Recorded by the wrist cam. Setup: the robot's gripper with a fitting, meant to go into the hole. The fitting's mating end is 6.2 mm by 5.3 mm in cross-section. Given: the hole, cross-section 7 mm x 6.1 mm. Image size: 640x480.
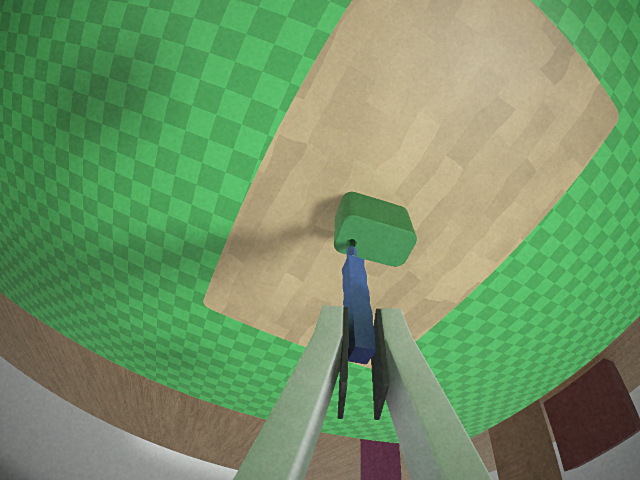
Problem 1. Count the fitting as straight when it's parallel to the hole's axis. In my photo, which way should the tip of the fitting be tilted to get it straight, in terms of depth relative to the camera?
Toward the camera
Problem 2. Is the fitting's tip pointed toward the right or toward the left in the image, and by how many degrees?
Toward the left, 2.1°
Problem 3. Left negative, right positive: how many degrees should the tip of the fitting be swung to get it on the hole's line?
2.1°
